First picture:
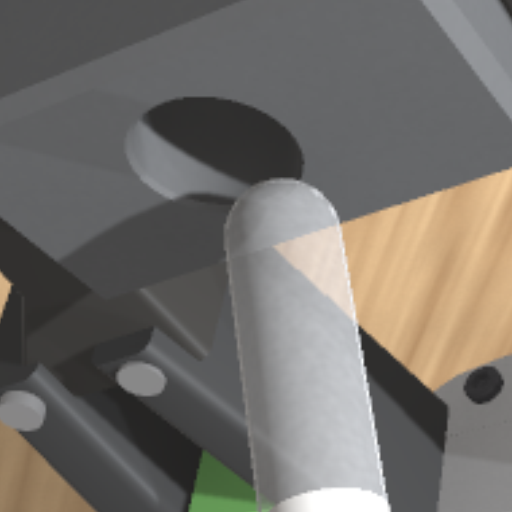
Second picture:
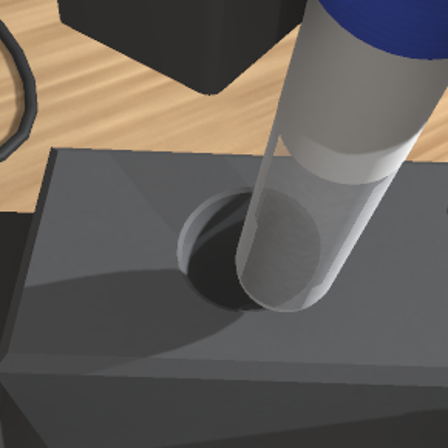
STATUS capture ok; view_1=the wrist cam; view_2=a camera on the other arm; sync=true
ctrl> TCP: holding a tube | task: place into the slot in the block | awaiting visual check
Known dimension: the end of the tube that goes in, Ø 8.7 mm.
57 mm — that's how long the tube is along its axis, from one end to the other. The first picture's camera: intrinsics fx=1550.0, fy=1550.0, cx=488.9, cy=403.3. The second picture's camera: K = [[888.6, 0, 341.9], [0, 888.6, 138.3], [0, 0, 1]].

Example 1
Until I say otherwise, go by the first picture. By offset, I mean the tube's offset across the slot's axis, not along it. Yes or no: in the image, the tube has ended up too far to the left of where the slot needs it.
No

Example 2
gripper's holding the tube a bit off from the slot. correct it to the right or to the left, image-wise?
to the left

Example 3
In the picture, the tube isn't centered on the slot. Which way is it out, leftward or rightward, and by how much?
Rightward, 4.9 mm

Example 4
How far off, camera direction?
1.1 mm too far from the camera.

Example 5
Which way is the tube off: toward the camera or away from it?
Away from the camera, 1.1 mm.

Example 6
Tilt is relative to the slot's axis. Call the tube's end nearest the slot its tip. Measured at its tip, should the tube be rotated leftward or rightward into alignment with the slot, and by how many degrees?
Rightward, 11°

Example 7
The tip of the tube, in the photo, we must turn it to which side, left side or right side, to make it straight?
right

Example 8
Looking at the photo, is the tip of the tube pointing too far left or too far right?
It's pointing too far left.
